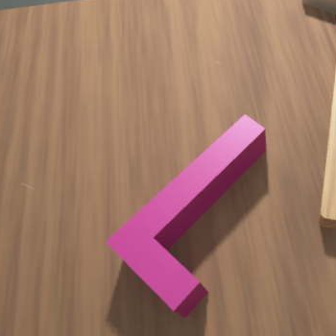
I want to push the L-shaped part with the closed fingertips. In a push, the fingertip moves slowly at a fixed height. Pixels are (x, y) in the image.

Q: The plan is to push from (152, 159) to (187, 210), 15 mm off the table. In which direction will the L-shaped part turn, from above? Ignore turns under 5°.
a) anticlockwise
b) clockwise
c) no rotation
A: c
